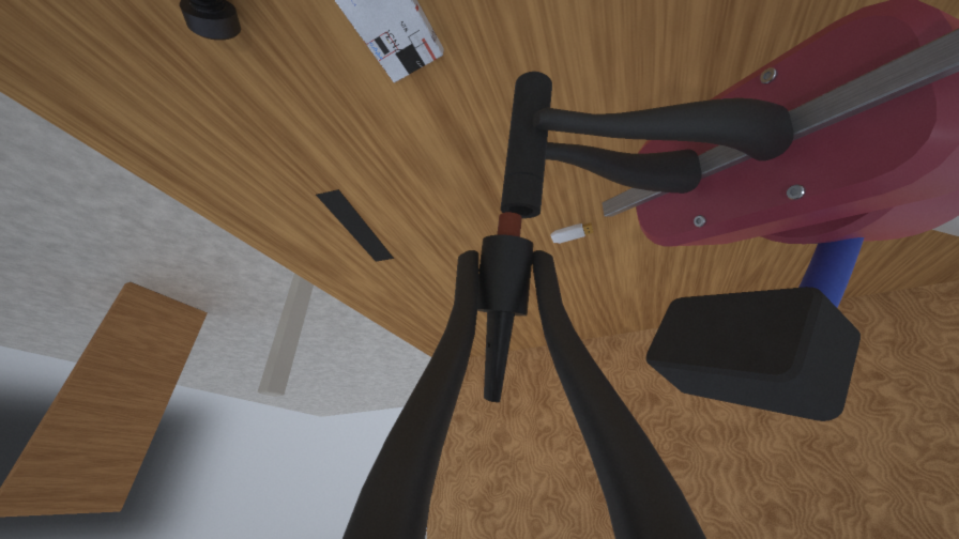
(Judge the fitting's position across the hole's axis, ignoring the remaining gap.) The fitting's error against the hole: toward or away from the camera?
Toward

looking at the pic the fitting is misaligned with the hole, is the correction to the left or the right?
to the right

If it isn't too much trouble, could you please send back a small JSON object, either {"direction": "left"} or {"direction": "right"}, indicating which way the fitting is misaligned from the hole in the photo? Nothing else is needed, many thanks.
{"direction": "left"}

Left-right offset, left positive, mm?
2.5 mm
